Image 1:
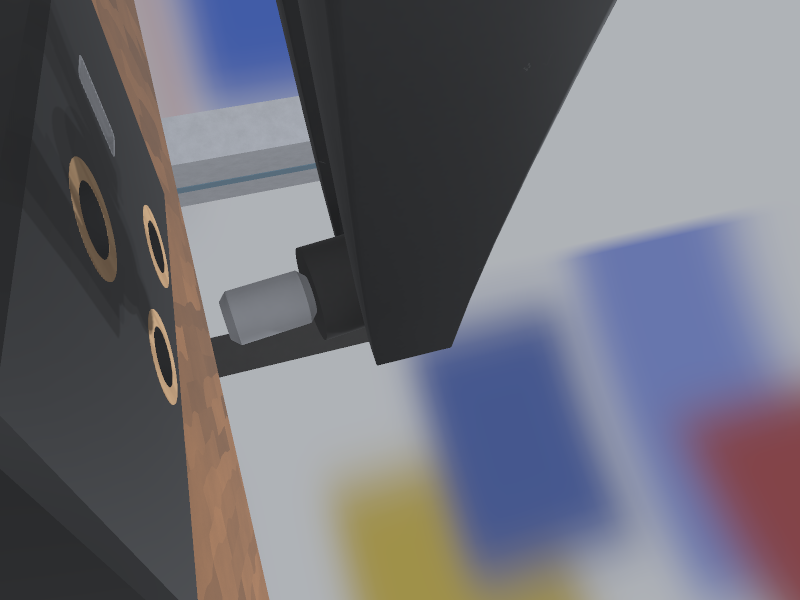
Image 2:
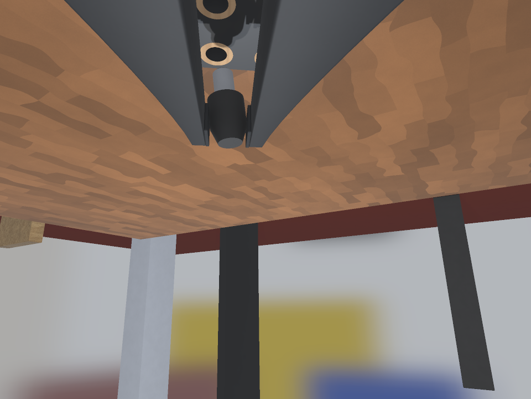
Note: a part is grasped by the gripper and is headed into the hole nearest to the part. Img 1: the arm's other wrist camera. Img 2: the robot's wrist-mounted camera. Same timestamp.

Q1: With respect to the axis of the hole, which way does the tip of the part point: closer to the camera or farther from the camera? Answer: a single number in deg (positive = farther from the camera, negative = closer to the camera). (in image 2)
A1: 0
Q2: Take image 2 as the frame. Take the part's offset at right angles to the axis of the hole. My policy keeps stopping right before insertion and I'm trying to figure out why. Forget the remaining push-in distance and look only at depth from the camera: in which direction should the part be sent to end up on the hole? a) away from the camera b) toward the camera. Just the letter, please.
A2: a
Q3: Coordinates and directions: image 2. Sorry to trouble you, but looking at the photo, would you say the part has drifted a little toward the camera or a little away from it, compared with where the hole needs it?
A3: toward
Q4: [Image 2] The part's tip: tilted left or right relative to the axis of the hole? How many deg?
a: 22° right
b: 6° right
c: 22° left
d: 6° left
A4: d
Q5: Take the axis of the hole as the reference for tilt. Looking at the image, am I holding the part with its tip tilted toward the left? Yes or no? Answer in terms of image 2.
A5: Yes
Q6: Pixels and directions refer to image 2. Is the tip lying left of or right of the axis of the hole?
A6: Right
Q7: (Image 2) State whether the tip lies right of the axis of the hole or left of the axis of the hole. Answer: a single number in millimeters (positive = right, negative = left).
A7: 3
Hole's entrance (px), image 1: [163, 356]
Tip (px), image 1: [224, 320]
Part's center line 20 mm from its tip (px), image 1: [345, 283]
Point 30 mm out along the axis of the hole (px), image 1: [355, 312]
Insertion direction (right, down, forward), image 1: [-0.96, 0.22, -0.18]
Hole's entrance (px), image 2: [216, 54]
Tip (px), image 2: [222, 71]
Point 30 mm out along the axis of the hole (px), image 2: [214, 114]
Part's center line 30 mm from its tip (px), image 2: [229, 133]
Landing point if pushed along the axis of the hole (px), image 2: [222, 52]
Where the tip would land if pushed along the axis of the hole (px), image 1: [159, 335]
